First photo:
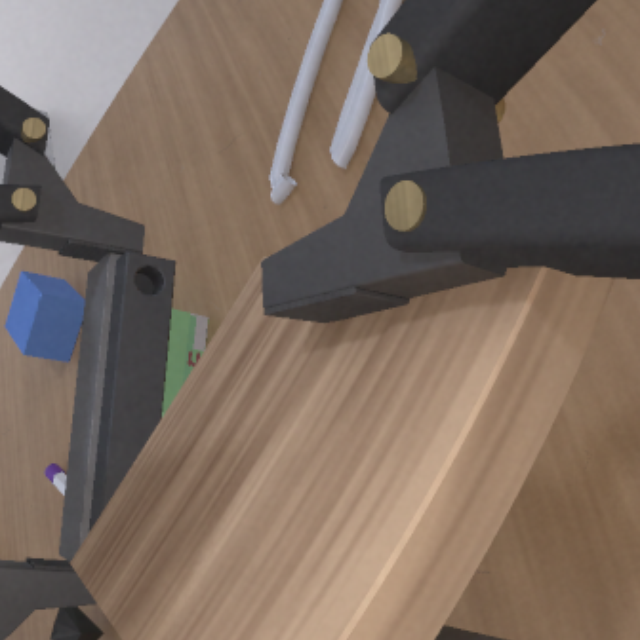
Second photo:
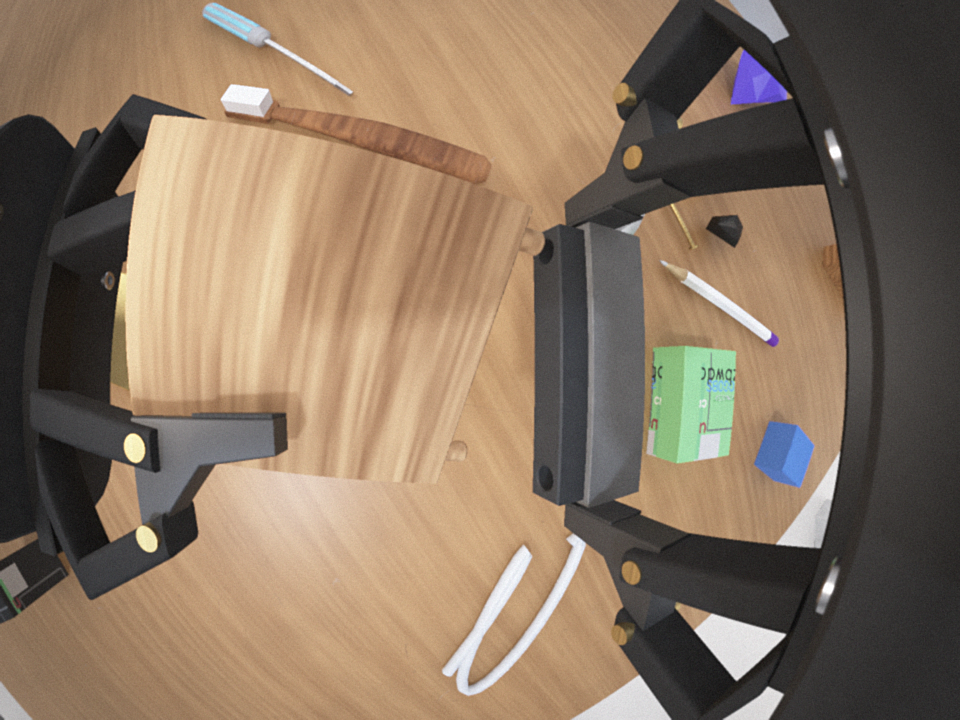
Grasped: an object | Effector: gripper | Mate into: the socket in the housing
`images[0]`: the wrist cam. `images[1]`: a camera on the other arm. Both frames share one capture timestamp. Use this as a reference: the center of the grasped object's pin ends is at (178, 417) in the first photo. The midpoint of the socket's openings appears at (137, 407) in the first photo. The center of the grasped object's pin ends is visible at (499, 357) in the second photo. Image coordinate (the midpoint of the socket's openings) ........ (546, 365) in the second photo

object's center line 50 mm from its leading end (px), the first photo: (337, 467)
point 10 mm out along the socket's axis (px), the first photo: (156, 404)
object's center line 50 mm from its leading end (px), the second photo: (240, 311)
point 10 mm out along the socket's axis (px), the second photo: (504, 365)
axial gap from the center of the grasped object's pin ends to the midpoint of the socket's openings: 8.6 mm
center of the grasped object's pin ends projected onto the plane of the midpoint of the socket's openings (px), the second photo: (534, 357)
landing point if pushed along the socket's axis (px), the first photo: (161, 420)

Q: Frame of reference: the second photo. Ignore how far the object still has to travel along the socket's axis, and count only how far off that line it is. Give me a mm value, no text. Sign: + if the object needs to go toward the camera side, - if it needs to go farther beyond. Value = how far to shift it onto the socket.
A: 4.6

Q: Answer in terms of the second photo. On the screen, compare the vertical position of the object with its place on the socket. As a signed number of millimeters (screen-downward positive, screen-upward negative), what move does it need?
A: +1.7 mm

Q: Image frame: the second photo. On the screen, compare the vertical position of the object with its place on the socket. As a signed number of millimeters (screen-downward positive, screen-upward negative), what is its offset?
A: -1.7 mm

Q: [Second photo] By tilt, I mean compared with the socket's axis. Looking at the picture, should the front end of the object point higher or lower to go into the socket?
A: higher

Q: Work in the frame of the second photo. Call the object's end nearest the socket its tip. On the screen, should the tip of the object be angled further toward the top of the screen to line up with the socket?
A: Yes

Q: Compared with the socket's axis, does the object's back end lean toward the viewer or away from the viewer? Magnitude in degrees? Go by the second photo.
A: 0°

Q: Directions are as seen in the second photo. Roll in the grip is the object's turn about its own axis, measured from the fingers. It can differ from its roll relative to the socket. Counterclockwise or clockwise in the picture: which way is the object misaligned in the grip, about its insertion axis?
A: clockwise

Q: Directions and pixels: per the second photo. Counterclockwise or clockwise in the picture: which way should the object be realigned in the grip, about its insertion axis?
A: counterclockwise

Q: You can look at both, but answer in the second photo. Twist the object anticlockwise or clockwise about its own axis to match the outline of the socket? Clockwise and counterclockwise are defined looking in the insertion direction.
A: anticlockwise

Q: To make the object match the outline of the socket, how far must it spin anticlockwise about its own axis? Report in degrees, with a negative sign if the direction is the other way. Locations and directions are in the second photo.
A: +25

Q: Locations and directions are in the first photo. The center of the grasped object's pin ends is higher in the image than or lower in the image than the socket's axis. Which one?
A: lower

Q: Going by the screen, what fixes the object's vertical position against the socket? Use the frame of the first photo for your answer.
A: Bring it higher
